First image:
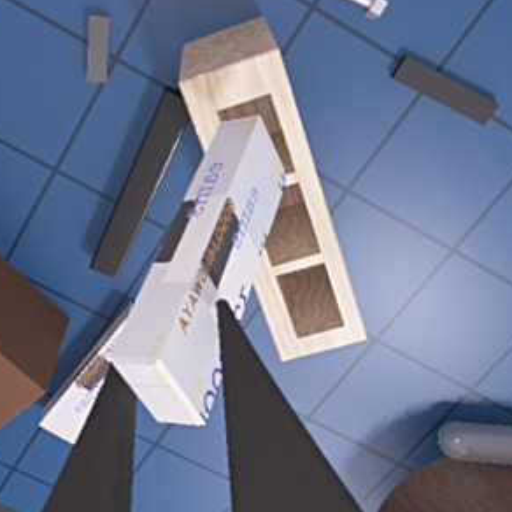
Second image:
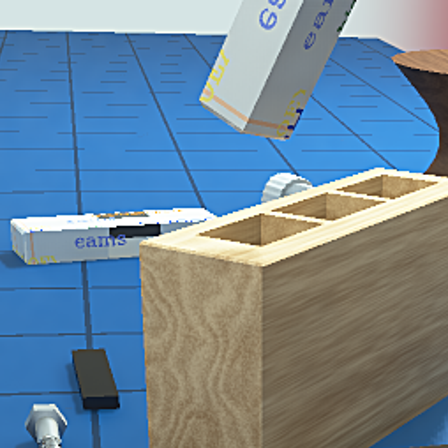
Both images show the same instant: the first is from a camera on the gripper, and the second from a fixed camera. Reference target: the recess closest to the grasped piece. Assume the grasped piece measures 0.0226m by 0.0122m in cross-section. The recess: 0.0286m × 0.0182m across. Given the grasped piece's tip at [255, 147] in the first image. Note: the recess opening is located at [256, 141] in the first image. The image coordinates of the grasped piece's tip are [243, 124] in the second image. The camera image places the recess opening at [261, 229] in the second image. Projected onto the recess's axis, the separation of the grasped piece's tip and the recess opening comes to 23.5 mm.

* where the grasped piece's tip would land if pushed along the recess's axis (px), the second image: [244, 234]
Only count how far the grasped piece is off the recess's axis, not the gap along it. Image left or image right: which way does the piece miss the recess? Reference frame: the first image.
Image left
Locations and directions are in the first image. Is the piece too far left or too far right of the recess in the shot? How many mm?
Left, 0.8 mm
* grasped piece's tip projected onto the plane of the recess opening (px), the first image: [250, 122]
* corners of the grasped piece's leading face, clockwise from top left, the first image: [225, 122], [258, 116], [284, 172], [252, 176]
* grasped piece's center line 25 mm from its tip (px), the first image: [231, 207]
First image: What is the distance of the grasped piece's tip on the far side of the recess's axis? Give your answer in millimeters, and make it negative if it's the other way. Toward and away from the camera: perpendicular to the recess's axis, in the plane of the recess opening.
-7.1
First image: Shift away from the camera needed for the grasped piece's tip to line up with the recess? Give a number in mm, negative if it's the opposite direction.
7.1
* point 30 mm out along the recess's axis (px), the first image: [264, 178]
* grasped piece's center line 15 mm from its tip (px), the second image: [274, 57]
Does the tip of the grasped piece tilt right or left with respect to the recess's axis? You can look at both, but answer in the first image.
right
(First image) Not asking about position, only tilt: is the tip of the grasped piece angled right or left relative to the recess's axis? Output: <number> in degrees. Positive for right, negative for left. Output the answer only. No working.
21
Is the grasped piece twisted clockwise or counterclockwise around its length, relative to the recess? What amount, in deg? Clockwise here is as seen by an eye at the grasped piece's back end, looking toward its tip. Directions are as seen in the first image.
2° counterclockwise
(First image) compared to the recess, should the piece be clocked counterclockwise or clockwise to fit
clockwise
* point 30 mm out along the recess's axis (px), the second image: [261, 88]
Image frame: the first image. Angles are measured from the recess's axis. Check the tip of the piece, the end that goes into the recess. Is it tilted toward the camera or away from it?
Toward the camera
